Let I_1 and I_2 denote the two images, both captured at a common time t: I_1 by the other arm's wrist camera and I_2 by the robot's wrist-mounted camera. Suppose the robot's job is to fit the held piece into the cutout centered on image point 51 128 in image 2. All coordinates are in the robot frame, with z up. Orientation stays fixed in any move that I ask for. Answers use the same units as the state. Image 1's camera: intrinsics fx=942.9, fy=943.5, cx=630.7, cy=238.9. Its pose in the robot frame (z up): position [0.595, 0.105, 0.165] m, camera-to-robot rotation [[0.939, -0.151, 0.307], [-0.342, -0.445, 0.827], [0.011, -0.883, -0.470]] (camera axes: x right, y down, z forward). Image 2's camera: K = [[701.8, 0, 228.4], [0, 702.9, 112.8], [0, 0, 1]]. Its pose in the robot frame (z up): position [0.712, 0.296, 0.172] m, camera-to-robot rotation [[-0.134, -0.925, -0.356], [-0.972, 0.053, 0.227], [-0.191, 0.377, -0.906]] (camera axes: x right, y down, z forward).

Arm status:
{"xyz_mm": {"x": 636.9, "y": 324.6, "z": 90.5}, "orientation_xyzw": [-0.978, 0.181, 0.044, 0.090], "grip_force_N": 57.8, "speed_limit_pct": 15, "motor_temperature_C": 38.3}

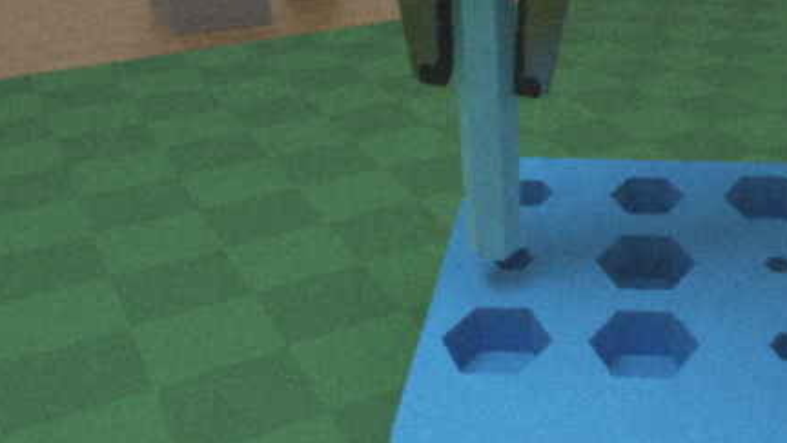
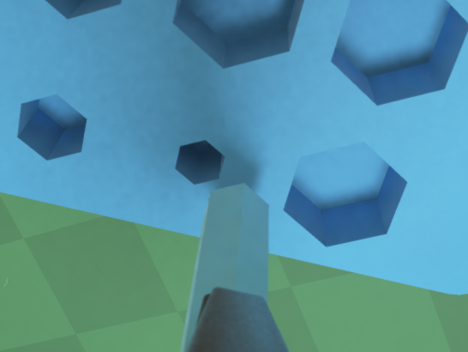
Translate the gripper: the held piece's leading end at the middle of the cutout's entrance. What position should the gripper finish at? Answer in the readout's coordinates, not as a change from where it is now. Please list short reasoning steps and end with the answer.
Now at {"x": 636.9, "y": 324.6, "z": 90.5}
Move by {"x": 19.6, "y": 40.8, "z": -4.4}
x: 636.9 + 19.6 = 656.5
y: 324.6 + 40.8 = 365.4
z: 90.5 - 4.4 = 86.1
So: {"x": 656.5, "y": 365.4, "z": 86.1}
